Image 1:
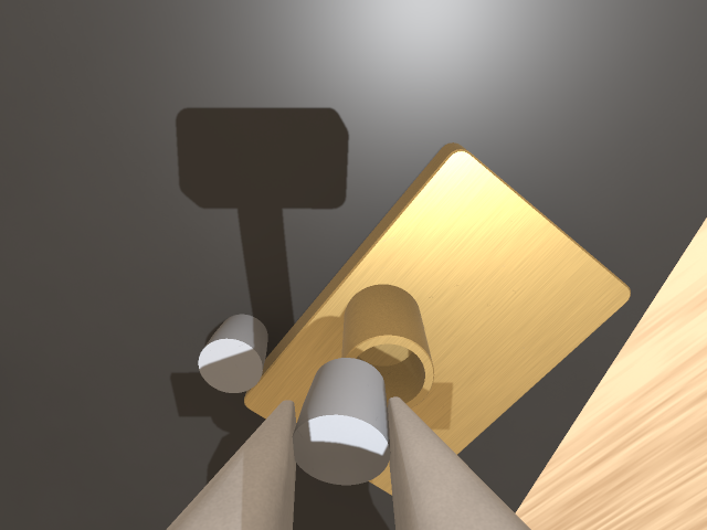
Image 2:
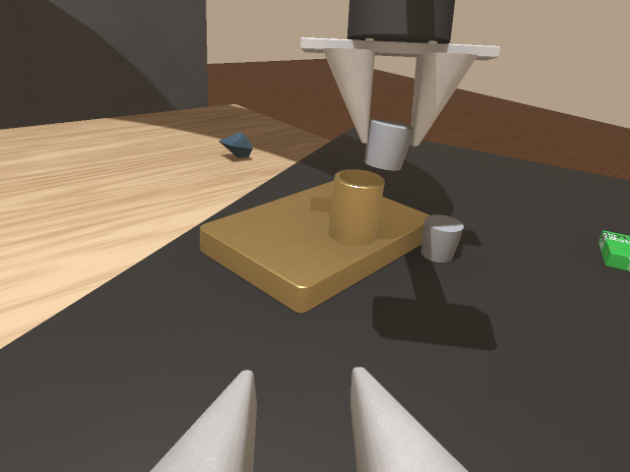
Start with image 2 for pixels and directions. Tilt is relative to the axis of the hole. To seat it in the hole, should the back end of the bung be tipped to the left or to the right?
left

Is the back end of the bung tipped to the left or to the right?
right

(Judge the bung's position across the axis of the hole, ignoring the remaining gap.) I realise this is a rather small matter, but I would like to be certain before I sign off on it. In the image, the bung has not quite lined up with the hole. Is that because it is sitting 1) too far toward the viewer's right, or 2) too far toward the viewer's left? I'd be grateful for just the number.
1

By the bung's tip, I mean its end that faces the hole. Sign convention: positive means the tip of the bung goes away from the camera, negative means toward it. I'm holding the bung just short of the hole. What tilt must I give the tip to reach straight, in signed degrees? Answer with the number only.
7

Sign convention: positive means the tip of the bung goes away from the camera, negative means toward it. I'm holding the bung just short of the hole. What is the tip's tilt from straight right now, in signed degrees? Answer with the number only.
-7

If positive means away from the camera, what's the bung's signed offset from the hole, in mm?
-3.5 mm
